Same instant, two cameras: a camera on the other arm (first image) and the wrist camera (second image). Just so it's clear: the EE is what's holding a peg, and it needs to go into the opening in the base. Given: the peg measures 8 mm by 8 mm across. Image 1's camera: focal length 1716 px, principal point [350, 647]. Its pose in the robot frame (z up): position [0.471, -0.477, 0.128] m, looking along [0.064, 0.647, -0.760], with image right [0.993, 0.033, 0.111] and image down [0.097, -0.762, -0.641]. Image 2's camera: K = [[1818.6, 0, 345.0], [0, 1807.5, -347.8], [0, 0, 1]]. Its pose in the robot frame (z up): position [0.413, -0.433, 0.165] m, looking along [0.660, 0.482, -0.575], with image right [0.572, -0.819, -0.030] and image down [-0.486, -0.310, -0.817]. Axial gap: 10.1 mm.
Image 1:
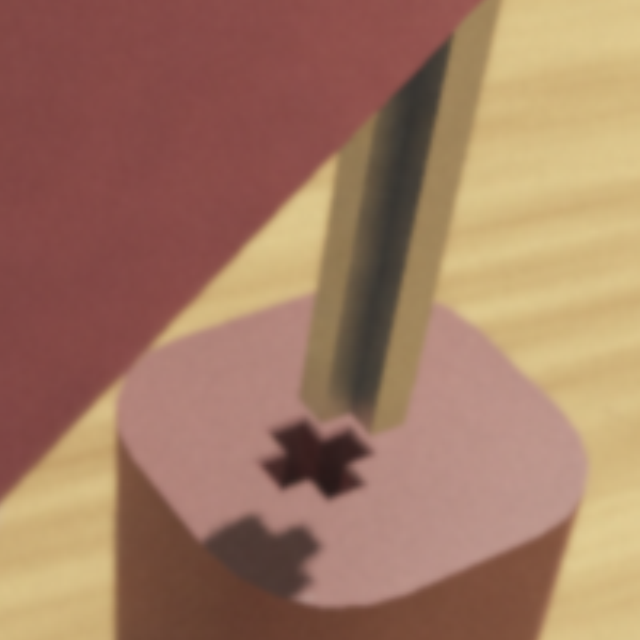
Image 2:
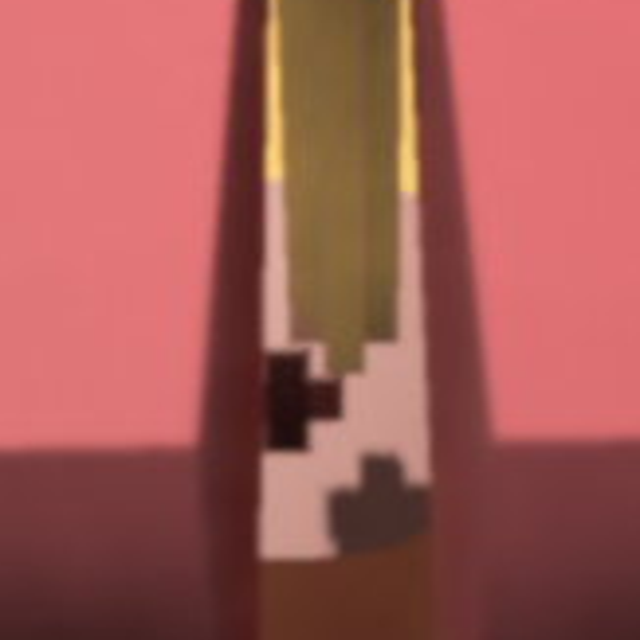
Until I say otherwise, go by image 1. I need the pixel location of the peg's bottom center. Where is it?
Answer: [355, 399]

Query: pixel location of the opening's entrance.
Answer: [315, 457]

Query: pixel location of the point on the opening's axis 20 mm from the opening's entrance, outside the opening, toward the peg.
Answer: [343, 247]

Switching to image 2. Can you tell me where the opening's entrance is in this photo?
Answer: [287, 400]

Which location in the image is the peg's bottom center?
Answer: [343, 329]

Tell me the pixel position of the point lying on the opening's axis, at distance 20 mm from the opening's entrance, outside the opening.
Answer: [273, 239]

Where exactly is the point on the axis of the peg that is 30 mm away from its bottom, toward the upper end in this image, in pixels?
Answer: [339, 44]

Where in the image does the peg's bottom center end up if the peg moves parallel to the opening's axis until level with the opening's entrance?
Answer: [347, 407]

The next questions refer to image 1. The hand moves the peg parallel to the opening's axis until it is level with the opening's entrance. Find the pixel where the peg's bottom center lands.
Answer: [340, 498]

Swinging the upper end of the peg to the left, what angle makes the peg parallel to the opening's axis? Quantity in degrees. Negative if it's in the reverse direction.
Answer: 1.8

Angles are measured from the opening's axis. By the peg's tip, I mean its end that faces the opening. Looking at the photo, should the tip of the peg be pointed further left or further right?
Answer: It should be pointed further right.

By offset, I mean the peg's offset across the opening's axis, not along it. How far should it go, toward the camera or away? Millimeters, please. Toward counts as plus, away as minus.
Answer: -4.1 mm

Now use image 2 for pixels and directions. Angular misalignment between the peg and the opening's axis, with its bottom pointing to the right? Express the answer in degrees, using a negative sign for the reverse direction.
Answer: -1.4
